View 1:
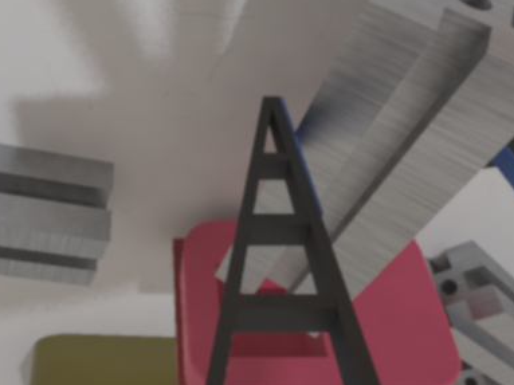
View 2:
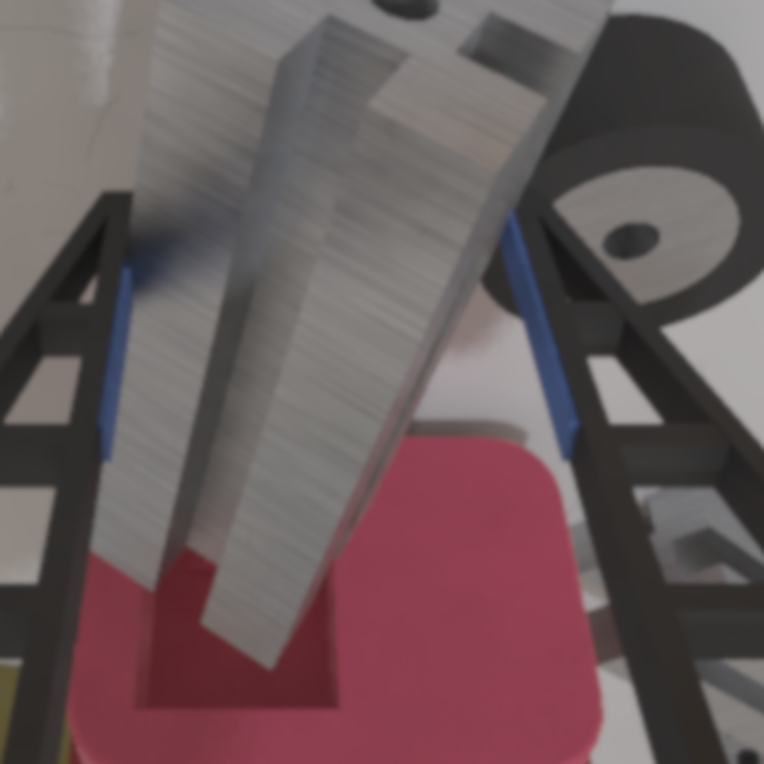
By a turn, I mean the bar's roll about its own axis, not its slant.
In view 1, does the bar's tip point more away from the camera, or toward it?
Away
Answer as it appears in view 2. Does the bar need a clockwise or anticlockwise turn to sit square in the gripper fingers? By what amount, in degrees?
30° anticlockwise
